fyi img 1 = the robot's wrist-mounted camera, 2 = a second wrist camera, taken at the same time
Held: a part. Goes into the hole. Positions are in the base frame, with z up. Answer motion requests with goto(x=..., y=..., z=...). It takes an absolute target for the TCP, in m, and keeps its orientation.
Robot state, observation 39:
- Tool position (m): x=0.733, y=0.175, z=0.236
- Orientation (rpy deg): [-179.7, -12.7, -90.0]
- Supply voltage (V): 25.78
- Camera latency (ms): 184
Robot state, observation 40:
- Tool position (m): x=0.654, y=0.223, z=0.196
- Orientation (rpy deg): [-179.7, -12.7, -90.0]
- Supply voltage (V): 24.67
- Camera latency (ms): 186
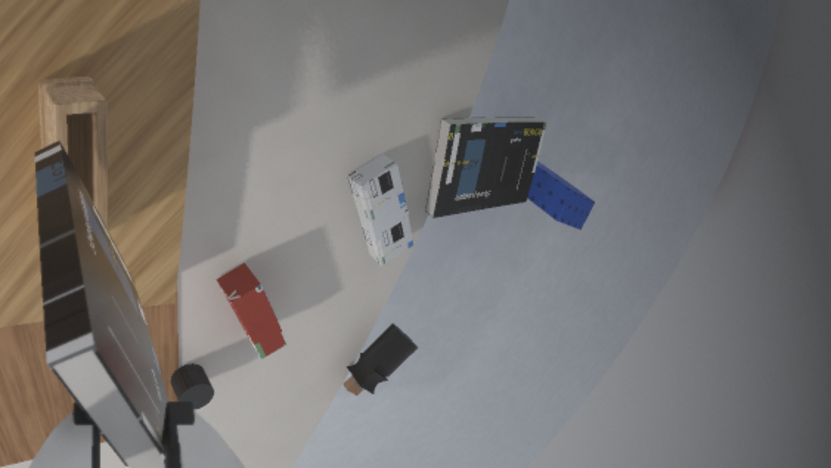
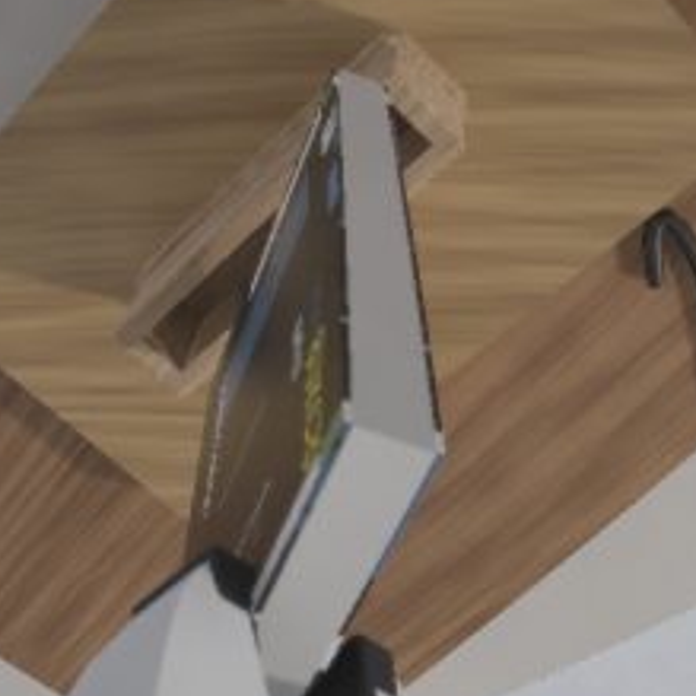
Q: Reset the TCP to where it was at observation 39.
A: goto(x=0.733, y=0.175, z=0.236)

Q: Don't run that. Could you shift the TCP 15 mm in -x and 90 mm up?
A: goto(x=0.639, y=0.223, z=0.286)
